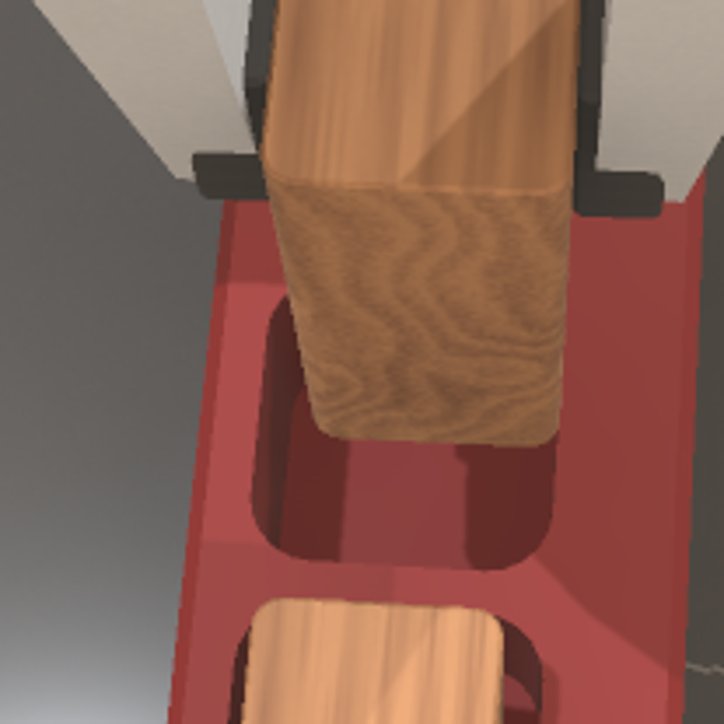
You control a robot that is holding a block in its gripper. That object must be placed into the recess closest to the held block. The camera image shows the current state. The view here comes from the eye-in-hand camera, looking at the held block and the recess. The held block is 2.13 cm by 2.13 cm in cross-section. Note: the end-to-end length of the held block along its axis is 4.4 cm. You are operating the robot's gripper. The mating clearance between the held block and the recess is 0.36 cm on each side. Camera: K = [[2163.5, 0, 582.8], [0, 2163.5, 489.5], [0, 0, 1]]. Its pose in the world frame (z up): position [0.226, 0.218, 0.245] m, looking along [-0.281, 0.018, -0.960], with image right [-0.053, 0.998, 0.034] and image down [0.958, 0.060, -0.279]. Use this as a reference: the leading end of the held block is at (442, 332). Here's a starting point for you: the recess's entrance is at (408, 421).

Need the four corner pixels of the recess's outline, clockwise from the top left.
(272, 272), (566, 290), (549, 575), (244, 556)

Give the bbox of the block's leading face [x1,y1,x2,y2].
[310, 220, 567, 449]

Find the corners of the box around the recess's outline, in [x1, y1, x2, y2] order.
[244, 272, 566, 575]

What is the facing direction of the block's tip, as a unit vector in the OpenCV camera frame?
[-0.03, 0.38, 0.93]

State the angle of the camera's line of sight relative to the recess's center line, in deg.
18

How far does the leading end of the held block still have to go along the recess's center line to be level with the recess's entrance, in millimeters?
18.0 mm

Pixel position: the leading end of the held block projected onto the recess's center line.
(399, 357)

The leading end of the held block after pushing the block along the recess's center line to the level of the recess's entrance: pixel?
(447, 398)

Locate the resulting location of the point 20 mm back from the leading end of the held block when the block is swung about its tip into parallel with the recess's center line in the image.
(434, 244)

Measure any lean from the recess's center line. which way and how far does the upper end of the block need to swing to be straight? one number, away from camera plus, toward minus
-6°

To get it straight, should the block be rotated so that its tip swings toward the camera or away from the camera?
Away from the camera

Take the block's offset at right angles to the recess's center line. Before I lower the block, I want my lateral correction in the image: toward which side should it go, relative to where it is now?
The left.

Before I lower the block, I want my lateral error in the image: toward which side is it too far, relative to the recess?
The right.

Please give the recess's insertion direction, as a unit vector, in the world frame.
[0.00, 0.00, -1.00]

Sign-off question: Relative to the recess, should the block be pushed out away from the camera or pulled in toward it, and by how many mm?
In toward the camera, 1.9 mm

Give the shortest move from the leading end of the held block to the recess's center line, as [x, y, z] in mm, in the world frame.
[2.5, -3.5, 0.0]

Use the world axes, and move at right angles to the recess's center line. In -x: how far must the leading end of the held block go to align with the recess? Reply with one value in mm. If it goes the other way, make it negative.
-2.5

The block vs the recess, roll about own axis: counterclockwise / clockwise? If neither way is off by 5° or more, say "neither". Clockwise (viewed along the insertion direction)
neither
